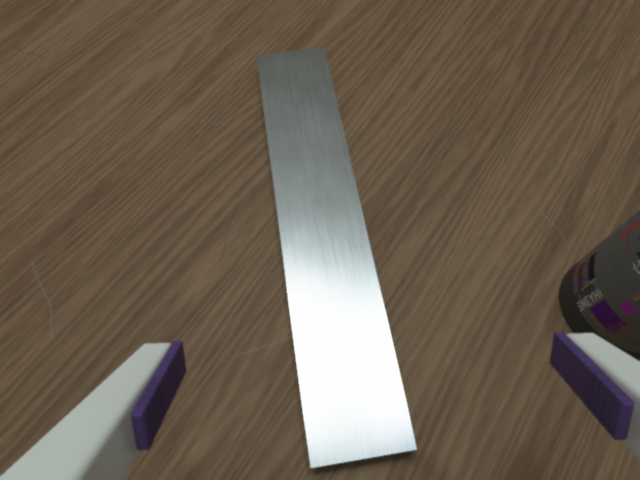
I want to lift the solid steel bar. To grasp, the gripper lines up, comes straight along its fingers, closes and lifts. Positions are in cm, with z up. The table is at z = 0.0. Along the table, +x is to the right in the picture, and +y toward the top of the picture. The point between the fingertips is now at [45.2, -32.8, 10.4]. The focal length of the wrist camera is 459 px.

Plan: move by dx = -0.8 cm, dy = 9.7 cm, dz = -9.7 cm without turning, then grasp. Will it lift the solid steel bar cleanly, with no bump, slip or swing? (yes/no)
yes

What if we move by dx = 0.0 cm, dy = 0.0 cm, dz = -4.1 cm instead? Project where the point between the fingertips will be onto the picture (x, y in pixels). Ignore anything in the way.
[357, 381]

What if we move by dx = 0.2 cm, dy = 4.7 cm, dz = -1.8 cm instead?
[362, 217]
